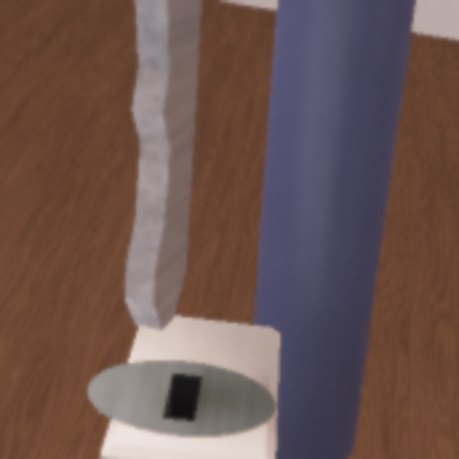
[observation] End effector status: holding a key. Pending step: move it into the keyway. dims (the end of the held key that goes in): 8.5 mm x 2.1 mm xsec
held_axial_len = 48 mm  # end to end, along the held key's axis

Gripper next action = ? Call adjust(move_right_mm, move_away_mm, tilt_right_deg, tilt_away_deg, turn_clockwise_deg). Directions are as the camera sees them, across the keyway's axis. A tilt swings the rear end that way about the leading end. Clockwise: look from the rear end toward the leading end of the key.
adjust(2.4, -0.2, 0, 0, -12)
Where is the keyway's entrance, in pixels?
[183, 397]
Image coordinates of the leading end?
[154, 322]
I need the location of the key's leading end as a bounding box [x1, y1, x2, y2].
[136, 314, 172, 330]
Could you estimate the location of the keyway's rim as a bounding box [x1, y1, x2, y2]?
[162, 373, 202, 422]
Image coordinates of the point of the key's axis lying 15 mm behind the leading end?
[164, 112]
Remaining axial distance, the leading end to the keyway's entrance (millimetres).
6 mm
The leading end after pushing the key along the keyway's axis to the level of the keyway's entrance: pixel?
[151, 393]
